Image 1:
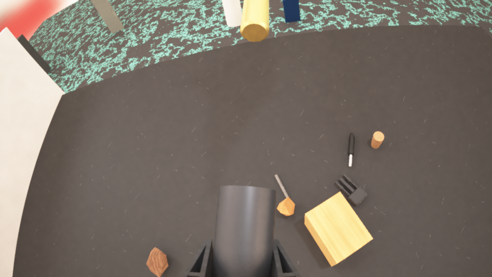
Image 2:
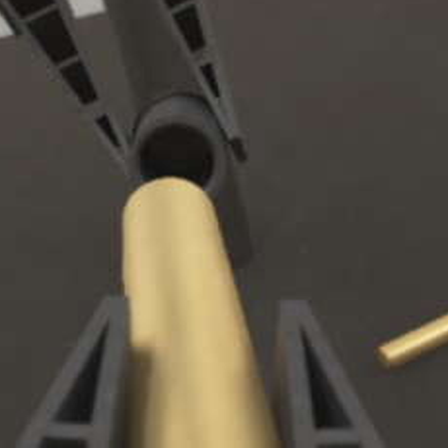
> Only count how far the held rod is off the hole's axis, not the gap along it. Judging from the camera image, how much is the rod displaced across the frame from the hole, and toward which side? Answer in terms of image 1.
2.0 mm toward the left
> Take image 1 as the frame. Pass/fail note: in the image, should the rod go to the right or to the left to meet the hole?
To the right
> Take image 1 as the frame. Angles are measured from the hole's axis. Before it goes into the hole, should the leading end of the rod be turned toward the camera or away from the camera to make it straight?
away
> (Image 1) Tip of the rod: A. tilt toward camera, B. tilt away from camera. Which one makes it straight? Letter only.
B
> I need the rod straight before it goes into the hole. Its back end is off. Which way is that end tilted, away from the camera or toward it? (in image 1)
Away from the camera.
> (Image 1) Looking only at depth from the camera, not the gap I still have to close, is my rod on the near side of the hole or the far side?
It's on the near side.
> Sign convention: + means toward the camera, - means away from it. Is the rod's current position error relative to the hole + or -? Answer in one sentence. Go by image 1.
The error is +.
